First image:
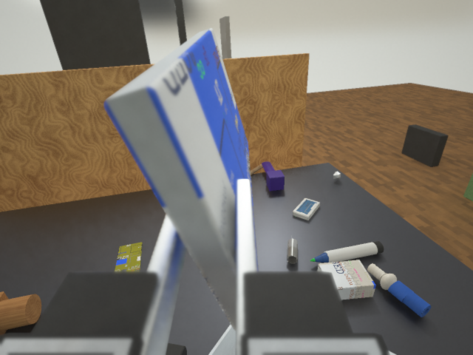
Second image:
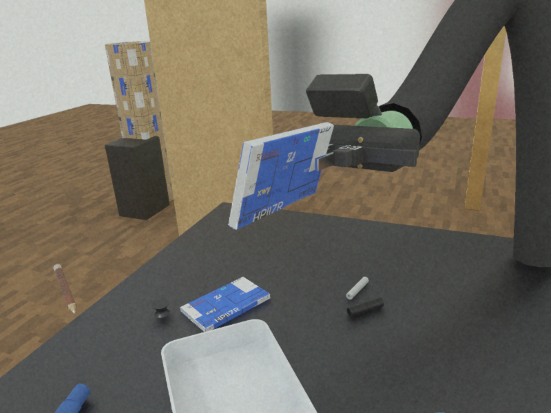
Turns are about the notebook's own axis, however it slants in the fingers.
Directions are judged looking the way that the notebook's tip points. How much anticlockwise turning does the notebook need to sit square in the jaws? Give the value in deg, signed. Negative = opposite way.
-17
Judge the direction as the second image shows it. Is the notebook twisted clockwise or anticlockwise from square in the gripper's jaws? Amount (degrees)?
17° clockwise
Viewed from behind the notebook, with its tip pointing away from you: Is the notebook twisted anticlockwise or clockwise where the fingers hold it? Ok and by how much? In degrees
17° anticlockwise
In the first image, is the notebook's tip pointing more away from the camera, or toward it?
away
